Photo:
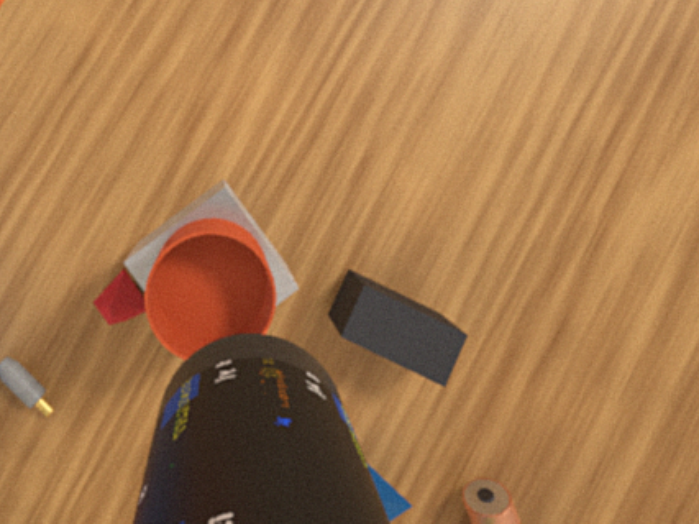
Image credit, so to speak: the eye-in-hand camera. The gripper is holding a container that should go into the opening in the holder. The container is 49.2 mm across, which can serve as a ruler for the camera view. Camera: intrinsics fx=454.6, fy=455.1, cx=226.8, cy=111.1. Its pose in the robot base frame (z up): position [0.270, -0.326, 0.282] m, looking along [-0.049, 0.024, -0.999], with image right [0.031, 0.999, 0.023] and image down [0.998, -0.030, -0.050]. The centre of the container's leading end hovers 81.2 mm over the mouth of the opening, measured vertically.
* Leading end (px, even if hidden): (250, 421)
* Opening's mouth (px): (210, 297)
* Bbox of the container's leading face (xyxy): [166, 337, 335, 506]
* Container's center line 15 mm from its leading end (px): (254, 465)
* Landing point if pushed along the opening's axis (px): (237, 306)
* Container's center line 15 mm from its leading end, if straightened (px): (255, 462)

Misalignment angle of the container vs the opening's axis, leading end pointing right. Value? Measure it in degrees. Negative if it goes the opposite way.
1

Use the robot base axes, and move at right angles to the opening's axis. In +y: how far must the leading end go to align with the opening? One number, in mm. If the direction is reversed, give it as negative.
-11.7

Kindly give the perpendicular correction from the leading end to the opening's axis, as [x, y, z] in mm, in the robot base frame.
[-4.3, -11.7, 0.0]

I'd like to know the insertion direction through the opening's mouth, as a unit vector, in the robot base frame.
[0.00, 0.00, -1.00]

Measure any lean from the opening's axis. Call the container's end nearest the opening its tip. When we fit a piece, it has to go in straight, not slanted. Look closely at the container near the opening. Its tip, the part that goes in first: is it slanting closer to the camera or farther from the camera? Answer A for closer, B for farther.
A

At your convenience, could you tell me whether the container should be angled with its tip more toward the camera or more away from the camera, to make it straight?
Away

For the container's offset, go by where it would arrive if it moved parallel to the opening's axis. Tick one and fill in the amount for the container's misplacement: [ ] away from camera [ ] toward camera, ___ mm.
Away from camera, 4.5 mm

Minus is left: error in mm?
11.6 mm

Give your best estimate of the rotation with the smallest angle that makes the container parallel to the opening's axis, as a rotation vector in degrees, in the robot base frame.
[-1, -3, 0]
